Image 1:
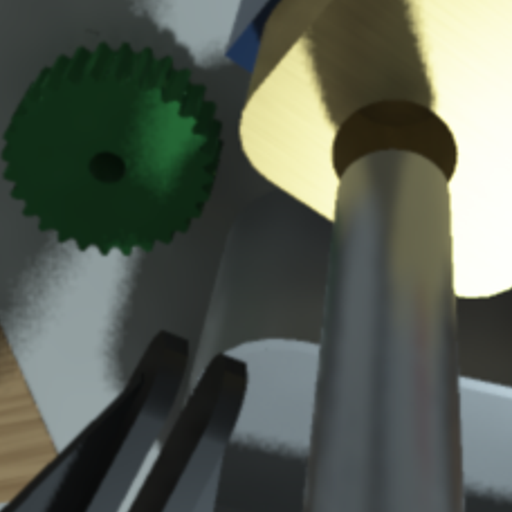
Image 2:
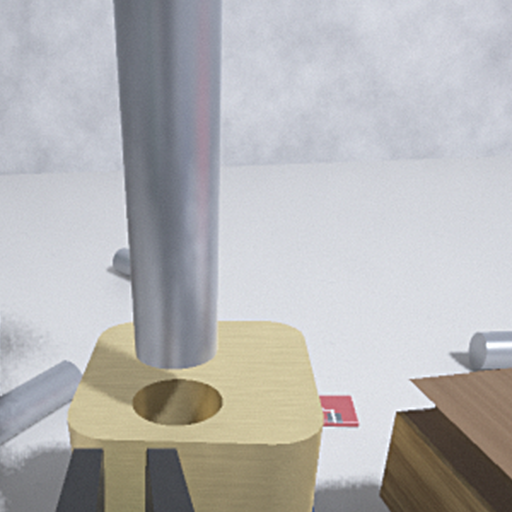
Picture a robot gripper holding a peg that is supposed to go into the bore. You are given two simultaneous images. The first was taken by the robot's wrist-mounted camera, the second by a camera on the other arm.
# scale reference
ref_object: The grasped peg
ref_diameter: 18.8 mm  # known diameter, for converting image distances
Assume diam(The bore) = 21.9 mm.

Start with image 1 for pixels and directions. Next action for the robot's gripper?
It's lined up and straight, so slide it straight in.
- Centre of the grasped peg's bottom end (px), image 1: [393, 199]
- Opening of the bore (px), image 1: [394, 155]
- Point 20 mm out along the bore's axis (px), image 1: [392, 222]
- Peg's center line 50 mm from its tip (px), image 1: [386, 418]
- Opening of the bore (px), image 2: [177, 401]
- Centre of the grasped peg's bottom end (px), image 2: [175, 350]
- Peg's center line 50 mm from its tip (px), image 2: [170, 108]
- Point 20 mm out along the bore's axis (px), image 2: [175, 324]
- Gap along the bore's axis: 14 mm
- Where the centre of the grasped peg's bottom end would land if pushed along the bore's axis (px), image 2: [177, 401]
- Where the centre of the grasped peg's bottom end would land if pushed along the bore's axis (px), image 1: [394, 155]

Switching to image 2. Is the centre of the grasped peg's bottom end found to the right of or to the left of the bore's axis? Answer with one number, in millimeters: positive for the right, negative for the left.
0
